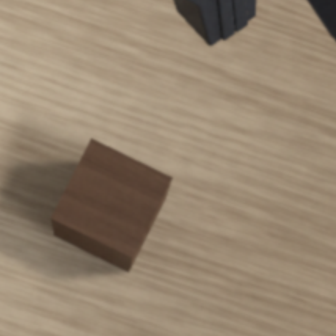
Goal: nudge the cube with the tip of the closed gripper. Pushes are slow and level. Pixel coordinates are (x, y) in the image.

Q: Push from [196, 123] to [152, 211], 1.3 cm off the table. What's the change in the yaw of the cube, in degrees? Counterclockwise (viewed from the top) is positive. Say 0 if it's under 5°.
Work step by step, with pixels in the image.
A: In the image, it goes mostly down.
The center of mass is at [110, 207].
The push's line passes right of the center of mass.
Pushing down, right of the center of mass, turns it clockwise.
Answer: -24
